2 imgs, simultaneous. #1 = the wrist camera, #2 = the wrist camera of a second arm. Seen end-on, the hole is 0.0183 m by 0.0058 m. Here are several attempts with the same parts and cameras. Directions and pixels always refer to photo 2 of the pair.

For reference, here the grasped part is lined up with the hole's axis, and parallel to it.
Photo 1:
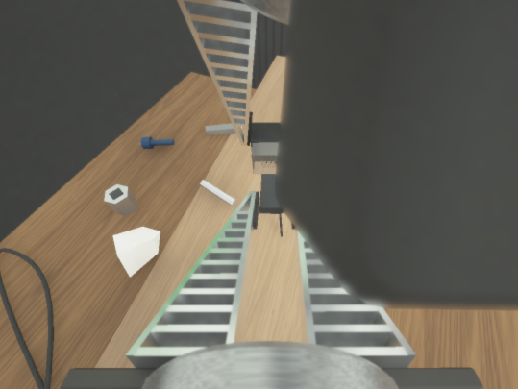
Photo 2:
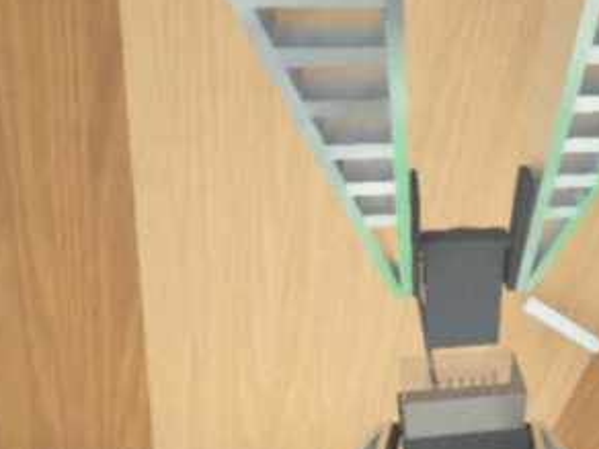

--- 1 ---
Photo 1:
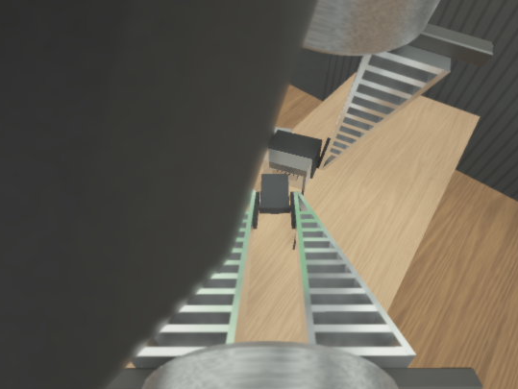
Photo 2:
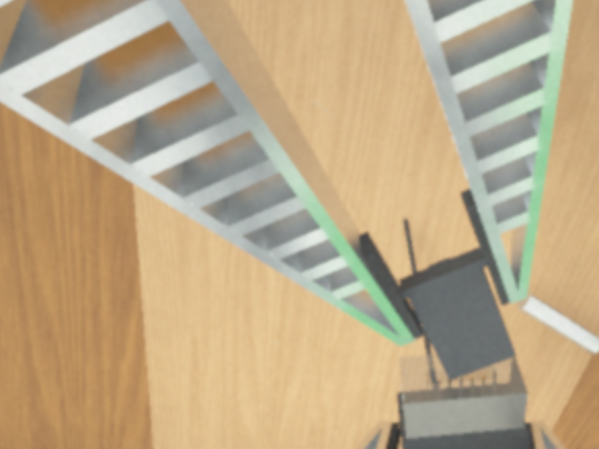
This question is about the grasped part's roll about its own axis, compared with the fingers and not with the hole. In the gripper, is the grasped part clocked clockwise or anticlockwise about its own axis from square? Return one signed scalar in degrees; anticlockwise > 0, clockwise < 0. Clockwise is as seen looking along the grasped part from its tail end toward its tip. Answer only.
0
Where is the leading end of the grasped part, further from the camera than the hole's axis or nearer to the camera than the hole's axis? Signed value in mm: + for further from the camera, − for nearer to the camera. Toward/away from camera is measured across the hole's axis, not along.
-2.2
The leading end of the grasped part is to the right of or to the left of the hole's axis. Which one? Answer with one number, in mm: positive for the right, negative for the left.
5.1
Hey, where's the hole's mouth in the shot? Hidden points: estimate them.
[461, 374]
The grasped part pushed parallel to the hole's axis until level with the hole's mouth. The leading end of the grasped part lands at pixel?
[480, 380]

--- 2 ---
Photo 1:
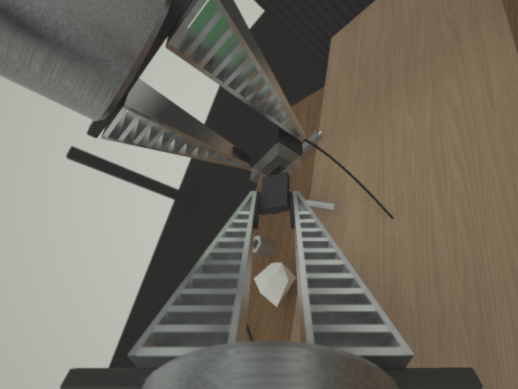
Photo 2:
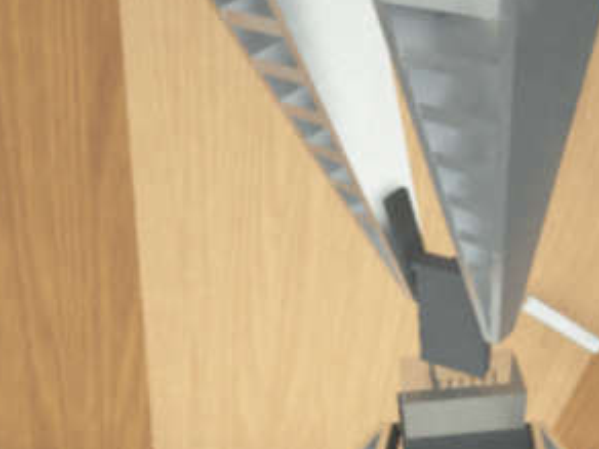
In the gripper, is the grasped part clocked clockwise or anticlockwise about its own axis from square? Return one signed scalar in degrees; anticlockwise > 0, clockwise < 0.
18
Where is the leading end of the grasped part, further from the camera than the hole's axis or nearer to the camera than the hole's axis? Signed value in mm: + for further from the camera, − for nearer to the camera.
-0.3
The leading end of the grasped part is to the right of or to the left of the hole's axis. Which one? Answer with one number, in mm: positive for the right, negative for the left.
-1.7
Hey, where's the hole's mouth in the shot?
[461, 374]
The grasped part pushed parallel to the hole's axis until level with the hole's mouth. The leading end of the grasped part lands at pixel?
[454, 375]

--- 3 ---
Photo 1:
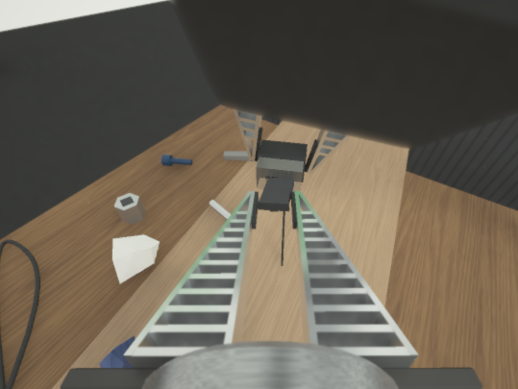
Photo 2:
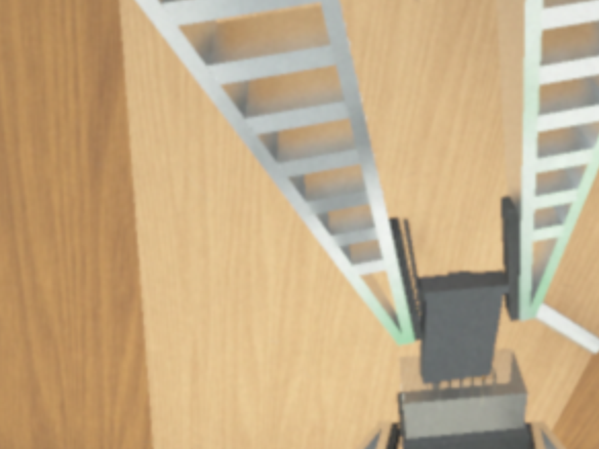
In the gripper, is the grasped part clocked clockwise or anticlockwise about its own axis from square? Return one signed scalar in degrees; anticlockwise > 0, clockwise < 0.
4
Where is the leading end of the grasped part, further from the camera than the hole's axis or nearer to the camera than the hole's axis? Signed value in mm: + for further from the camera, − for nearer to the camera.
-2.3
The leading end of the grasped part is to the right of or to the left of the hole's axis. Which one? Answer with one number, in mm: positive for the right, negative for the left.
-1.7
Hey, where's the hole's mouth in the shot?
[461, 374]
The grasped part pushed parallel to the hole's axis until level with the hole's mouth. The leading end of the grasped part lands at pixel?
[454, 379]

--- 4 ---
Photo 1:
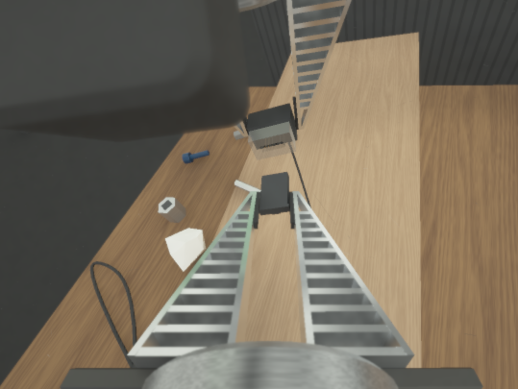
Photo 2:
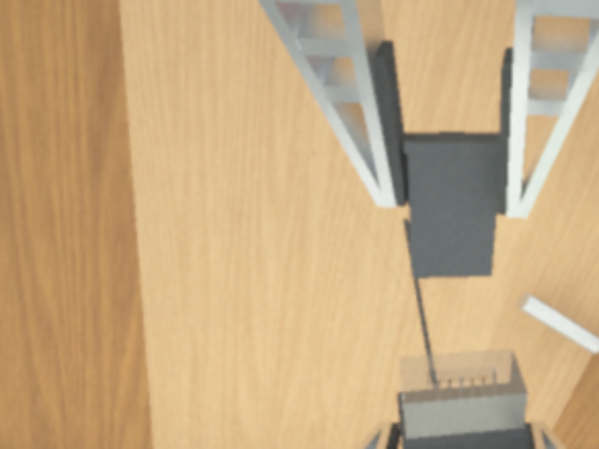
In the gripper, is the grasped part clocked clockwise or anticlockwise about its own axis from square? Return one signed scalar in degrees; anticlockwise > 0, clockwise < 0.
15
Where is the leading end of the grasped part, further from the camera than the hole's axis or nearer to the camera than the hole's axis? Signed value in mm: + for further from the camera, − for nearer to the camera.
-0.9
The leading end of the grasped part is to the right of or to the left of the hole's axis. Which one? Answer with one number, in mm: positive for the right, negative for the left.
-2.6
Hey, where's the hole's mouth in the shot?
[461, 374]
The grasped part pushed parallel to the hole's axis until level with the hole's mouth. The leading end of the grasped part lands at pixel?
[451, 376]

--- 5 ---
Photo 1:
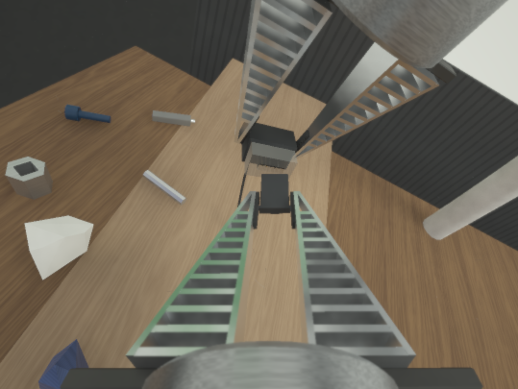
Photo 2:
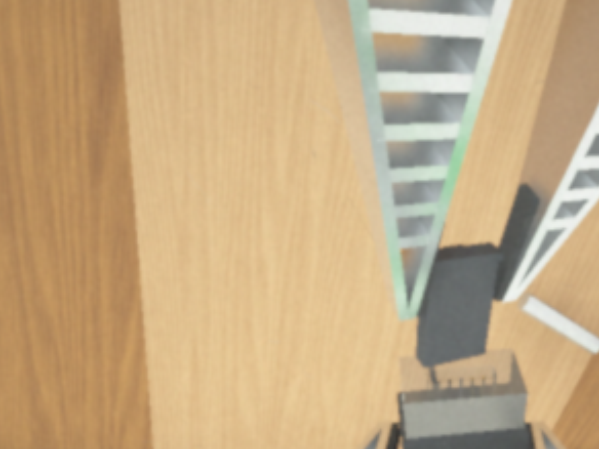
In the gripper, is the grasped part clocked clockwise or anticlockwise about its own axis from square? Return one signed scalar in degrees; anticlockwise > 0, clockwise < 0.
0
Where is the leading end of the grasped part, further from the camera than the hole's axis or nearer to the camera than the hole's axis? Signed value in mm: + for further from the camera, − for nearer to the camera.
0.5
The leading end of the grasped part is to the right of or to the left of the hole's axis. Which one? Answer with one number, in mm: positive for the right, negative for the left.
-2.8
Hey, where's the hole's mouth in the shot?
[461, 374]
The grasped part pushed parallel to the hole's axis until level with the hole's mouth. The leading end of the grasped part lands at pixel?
[450, 373]
